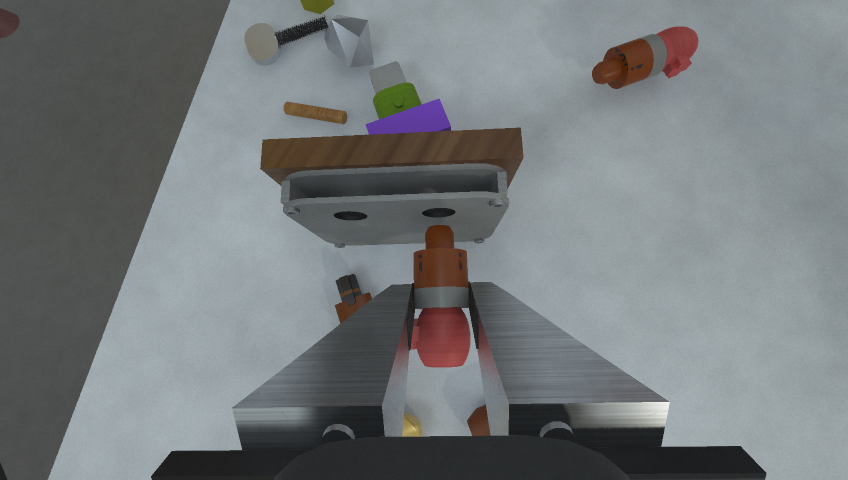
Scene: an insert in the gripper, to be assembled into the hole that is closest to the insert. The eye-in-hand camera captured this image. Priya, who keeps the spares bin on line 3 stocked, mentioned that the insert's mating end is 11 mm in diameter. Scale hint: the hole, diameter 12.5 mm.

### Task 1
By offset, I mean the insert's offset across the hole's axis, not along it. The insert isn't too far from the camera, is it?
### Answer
Yes, it is.

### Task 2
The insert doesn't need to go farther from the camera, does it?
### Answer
No, it doesn't.
